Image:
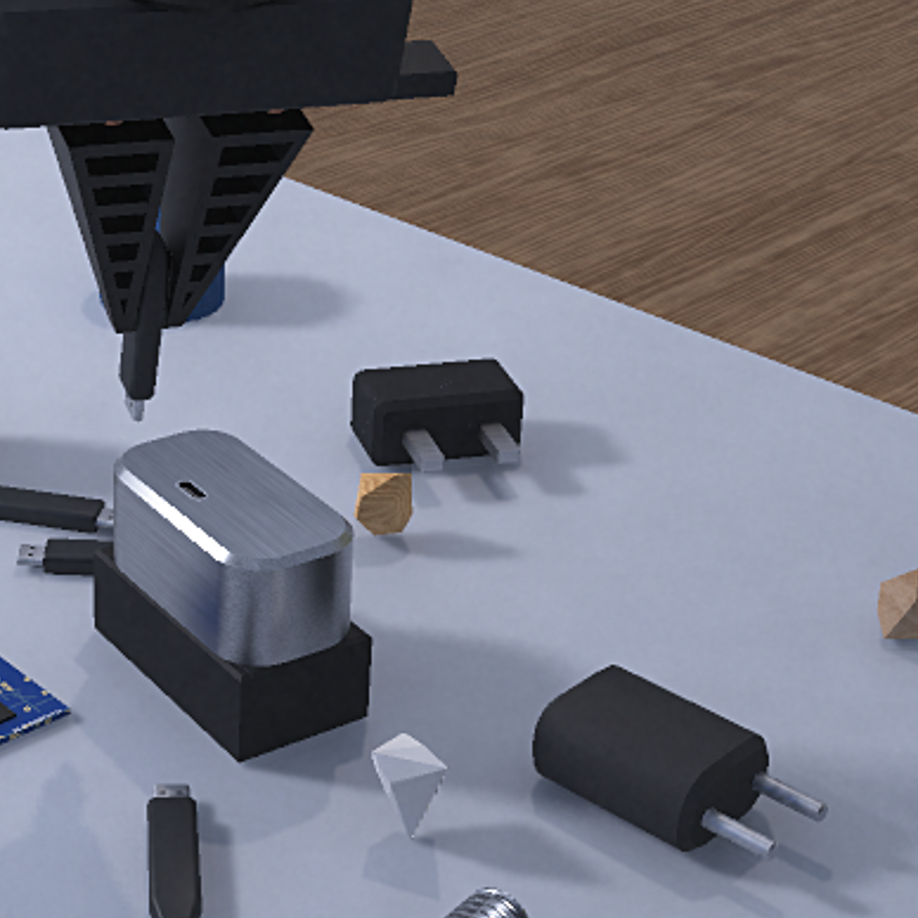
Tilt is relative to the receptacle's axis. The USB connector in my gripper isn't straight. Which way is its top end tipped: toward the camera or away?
Toward the camera.
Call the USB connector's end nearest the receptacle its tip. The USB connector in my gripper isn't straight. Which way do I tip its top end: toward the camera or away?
Away from the camera.
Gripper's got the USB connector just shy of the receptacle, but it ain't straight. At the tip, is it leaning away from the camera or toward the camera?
Away
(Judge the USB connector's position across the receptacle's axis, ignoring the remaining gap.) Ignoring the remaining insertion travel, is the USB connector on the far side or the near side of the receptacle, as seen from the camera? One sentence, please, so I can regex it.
It is on the far side.
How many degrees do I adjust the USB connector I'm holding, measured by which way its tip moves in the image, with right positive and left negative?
5°
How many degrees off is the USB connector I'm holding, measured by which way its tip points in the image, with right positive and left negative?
-5°
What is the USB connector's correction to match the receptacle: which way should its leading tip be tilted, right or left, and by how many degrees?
Right, 5 degrees
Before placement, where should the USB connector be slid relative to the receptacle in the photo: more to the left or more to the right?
It should be slid more to the right.
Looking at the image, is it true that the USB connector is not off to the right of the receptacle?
Yes
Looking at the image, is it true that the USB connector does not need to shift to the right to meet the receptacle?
No
